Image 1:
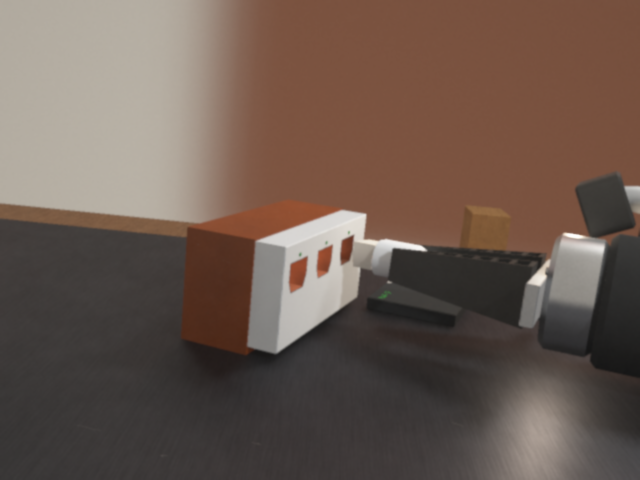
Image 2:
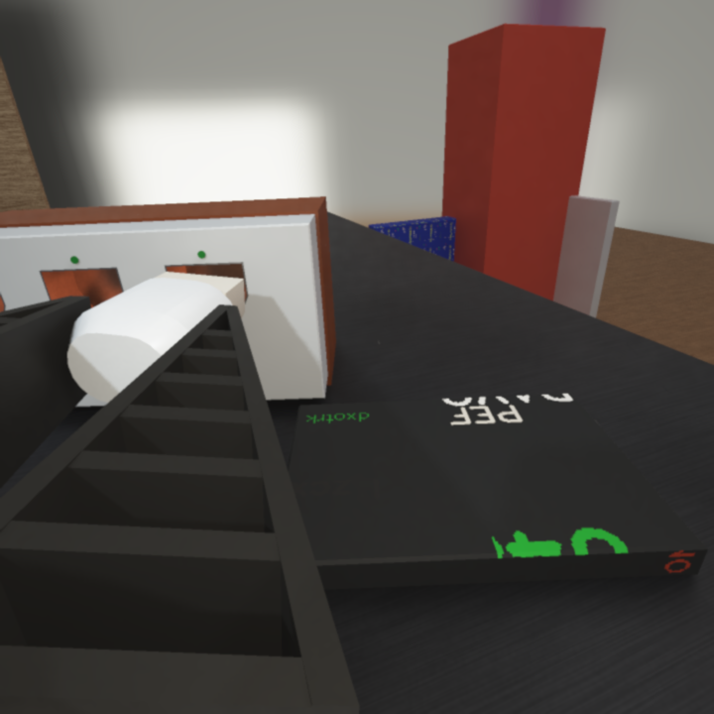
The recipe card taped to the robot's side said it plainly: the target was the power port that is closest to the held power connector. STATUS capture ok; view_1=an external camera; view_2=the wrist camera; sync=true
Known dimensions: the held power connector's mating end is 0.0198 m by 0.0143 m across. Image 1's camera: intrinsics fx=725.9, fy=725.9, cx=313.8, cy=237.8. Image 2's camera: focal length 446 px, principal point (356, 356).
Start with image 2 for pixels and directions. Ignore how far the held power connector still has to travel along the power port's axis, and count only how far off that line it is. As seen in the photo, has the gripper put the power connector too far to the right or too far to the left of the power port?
It has put it too far to the right.
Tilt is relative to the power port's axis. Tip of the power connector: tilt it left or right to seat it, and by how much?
Left by 6°
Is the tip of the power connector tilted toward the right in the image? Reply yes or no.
yes
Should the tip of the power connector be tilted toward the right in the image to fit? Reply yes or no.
no
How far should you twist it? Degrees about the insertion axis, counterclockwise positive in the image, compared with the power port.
+6
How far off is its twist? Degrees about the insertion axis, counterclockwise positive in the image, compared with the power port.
-6
